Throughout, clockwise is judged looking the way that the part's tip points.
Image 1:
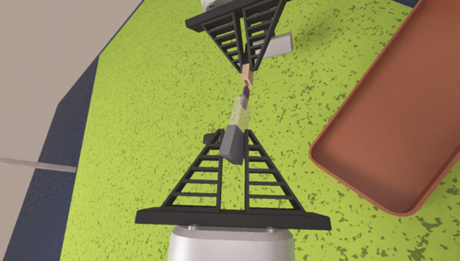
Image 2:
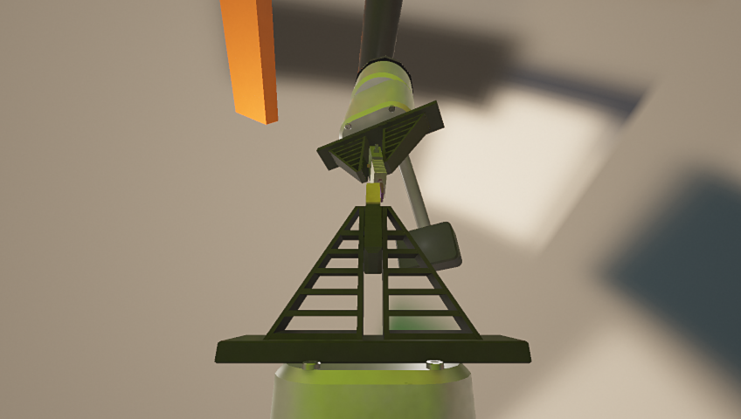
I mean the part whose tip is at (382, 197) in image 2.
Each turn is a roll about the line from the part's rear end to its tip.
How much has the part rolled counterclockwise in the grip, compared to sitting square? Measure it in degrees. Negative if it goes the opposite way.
27
